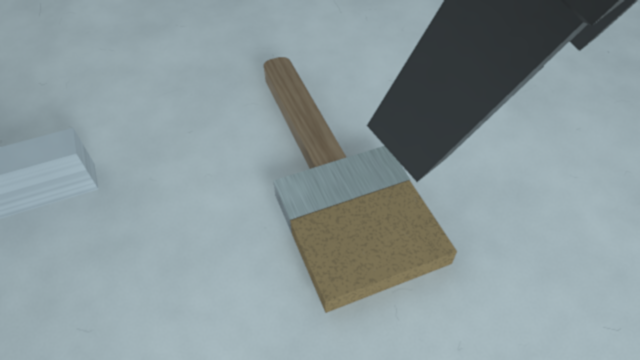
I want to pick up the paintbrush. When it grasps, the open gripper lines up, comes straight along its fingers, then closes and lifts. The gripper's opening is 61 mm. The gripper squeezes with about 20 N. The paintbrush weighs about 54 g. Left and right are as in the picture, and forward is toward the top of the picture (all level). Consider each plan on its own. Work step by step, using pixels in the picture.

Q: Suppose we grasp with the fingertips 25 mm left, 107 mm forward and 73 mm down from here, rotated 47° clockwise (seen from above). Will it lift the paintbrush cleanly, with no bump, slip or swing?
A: Open fingertips: (307, 53) and (422, 58)
Their height above the table: 47 mm
Way in: clear.
Between the pads: nothing. They close 34 mm short of it.
Answer: No

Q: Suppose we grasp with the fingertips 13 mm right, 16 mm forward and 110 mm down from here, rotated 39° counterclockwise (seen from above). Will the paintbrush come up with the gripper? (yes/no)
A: Open fingertips: (452, 299) and (449, 188)
Their height above the table: 11 mm
Way in: clear.
The fingers overlap it by 2 mm from their tips.
They meet a corner or a slope.
That's too steep for friction to hold.
Answer: no
